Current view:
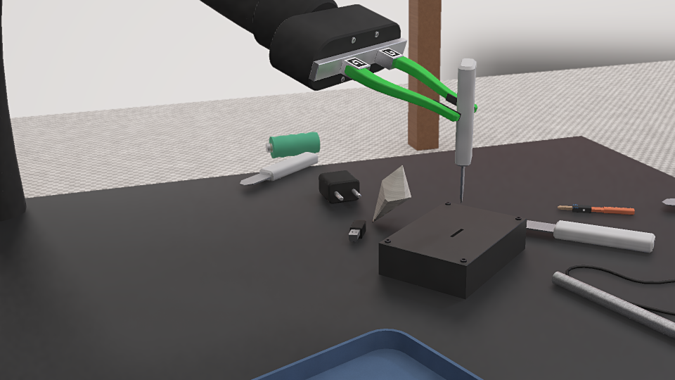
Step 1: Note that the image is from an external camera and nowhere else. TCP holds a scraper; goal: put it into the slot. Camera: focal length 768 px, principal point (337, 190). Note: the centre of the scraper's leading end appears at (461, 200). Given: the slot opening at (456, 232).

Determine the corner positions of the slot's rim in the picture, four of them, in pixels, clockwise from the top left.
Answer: (449, 236), (461, 228), (464, 229), (452, 237)

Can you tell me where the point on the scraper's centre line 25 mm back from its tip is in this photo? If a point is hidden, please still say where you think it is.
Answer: (462, 174)

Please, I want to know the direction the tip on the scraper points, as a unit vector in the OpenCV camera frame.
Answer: [0.04, 0.87, 0.49]

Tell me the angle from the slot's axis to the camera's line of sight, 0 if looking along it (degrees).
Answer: 67

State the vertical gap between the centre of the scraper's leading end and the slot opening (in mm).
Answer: 26.2

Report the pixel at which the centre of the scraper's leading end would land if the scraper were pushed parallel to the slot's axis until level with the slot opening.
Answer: (460, 230)

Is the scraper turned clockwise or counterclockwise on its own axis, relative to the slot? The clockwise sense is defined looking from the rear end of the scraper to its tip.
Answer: Counterclockwise

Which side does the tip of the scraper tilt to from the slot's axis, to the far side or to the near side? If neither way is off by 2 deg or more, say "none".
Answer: Far side

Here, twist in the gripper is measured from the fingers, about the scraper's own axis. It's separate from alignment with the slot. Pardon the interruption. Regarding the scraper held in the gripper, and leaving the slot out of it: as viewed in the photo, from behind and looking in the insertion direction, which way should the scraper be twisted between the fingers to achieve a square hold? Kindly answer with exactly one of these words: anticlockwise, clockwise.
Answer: clockwise

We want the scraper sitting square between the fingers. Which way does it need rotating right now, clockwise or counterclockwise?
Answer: It needs rotating clockwise, by 23°.

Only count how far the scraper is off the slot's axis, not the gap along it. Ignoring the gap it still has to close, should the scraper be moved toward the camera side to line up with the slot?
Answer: Yes

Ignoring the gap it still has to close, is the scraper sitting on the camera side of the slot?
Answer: No
